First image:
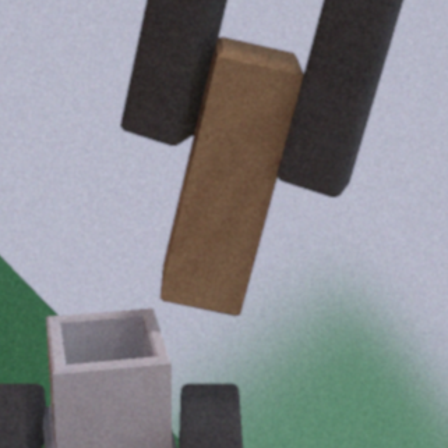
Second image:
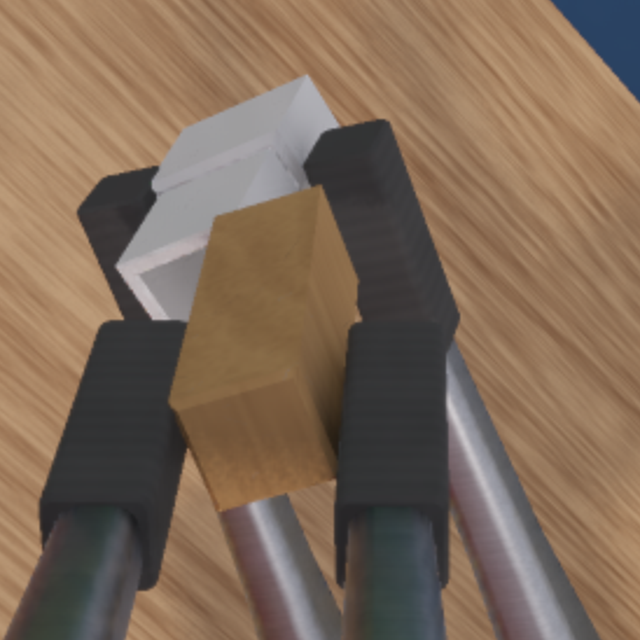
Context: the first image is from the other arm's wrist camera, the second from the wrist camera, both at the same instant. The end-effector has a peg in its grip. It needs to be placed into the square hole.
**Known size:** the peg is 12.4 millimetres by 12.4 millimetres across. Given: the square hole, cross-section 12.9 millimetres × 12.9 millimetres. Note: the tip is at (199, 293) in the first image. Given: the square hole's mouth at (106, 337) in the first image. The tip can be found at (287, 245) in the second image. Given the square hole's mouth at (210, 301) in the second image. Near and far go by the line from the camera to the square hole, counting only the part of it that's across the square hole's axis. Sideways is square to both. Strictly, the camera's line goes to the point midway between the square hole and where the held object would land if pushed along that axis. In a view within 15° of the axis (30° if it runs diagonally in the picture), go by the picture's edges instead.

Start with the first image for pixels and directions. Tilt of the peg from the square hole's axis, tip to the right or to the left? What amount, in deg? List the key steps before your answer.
Tip at (199, 293)
30 mm back along its center line: (245, 111)
If it were straight, that would be at (200, 108)
The difference has a component of 45.0 px to the right
At about 6.87 px/mm, that's 45.0 / 6.87 = 6.6 mm
Its back end leans asin(6.6 / 30) = 13° that way, so its tip points to the left
=> 13° left

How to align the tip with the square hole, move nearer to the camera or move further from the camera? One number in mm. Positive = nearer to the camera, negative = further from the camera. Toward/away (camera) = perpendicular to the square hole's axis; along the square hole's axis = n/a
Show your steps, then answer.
The first image: tip at (199, 293), square hole at (106, 337)
The second image: tip at (287, 245), square hole at (210, 301)
Let g be the gap along the axis, d the offset away from the first image's camera, and s the offset to the right in the first image
s ≈ 14.3 mm
In the first image it looks 6.2 mm out along the axis: 0.87 g + 0.49 d - 0.03 s = 6.2
In the second image it looks -9.3 mm out along the axis: 0.63 g - 0.52 d - 0.57 s = -9.3
Solving: g = 3.8 mm, d = 6.8 mm
=> +6.8

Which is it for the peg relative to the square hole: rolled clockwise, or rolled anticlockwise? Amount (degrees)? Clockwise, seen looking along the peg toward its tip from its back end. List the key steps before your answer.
Across its tip, its midline runs from (164, 286) to (233, 300)
Matched to the square hole, that would run from (165, 289) to (232, 297)
So it's rolled about 11° clockwise
=> 11° clockwise

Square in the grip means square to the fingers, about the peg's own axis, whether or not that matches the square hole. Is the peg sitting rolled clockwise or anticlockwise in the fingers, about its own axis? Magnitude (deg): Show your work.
Across its tip, its midline runs from (164, 286) to (233, 300)
Square in the fingers, that would run from (166, 282) to (232, 305)
So it's rolled about 18° anticlockwise
=> 18° anticlockwise
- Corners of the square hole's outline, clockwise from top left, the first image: (60, 320), (143, 313), (155, 355), (65, 363)
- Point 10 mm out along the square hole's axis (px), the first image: (104, 277)
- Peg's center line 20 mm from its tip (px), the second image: (273, 337)
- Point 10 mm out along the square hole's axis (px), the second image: (183, 352)
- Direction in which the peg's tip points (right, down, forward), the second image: [0.00, -0.38, 0.93]
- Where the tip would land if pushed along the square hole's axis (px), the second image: (295, 227)
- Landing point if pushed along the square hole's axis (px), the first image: (199, 314)
